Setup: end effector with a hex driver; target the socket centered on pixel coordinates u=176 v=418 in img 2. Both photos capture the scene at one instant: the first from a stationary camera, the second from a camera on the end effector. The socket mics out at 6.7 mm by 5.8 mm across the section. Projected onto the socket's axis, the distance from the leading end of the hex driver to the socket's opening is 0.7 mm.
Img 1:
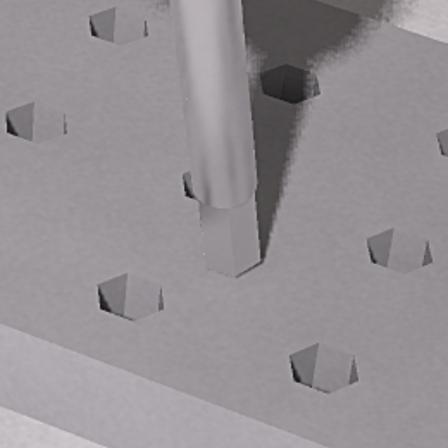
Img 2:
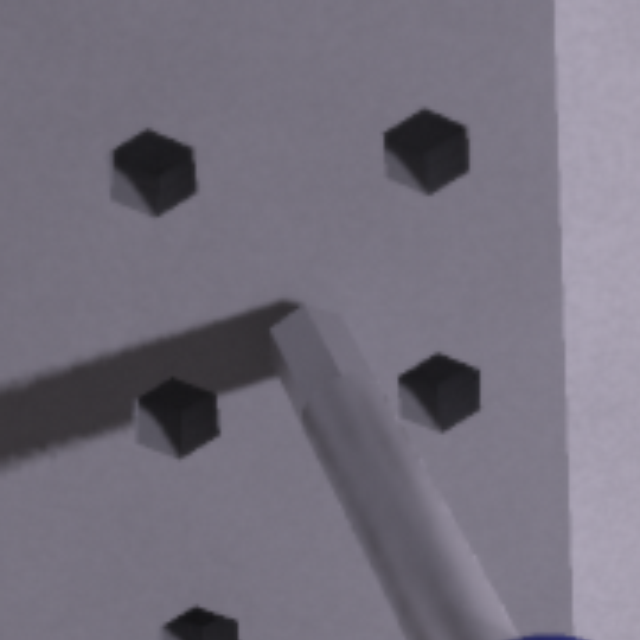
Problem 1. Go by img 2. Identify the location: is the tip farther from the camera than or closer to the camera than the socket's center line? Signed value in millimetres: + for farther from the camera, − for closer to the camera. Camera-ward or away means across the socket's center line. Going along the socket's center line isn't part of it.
-6.5

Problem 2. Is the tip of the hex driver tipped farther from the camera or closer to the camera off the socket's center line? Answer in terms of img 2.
Closer

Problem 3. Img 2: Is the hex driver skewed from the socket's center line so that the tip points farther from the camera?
No

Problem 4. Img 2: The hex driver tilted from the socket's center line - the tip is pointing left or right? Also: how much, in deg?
Left, 13°

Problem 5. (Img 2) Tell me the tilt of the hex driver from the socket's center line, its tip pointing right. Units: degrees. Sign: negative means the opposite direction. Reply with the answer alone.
-13
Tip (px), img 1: (232, 254)
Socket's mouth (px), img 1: (214, 185)
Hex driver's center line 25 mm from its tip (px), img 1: (212, 66)
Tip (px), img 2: (304, 337)
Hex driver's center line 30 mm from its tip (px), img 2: (436, 587)
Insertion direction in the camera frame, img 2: [-0.20, -0.37, 0.90]
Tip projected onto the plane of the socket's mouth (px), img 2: (304, 332)
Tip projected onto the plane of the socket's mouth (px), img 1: (231, 260)

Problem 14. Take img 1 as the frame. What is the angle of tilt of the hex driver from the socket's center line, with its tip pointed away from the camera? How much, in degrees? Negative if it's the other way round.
11

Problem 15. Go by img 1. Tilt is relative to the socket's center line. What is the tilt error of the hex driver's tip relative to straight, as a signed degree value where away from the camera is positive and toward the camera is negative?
+11°
